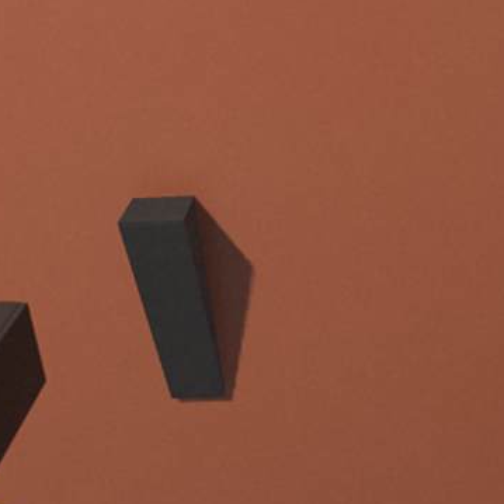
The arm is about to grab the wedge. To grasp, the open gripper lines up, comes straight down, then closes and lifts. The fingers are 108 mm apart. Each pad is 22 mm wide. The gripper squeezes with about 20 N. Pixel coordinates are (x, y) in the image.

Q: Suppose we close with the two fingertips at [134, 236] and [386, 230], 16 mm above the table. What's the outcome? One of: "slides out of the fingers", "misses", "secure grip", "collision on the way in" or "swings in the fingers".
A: collision on the way in
